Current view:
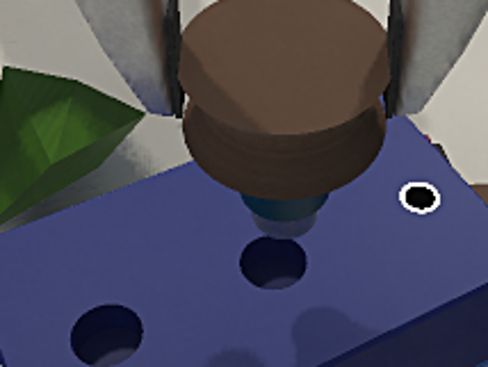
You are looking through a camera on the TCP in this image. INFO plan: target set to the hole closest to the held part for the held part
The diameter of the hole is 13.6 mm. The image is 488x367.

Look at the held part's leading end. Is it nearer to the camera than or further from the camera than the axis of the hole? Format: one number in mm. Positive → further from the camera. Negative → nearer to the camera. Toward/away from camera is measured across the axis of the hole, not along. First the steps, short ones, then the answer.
Tip at (284, 214), hole at (273, 261)
Gap along the axis ≈ 20.1 mm
Pushed straight in, it lands at (284, 279)
Its miss has a component of 17.5 px nearer to the camera
Scale that way ≈ 4.15 px/mm
Offset = 17.5 / 4.15 = 4.2 mm
=> -4.2
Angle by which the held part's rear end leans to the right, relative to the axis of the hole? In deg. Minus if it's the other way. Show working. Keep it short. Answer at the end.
Tip at (284, 214)
30 mm back along its center line: (284, 97)
If it were straight, that would be at (285, 93)
The difference has a component of 0.7 px to the left
At about 6.37 px/mm, that's 0.7 / 6.37 = 0.1 mm
Its rear end leans asin(0.1 / 30) = 0° that way
=> 0
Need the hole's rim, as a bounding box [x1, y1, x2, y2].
[239, 234, 307, 289]
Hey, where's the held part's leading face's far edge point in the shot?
(284, 189)
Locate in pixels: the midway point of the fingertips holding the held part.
(284, 101)
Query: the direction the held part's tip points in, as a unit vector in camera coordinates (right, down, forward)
[0.00, 0.68, 0.73]
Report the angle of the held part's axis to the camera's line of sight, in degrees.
37°
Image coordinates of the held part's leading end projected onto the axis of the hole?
(272, 196)
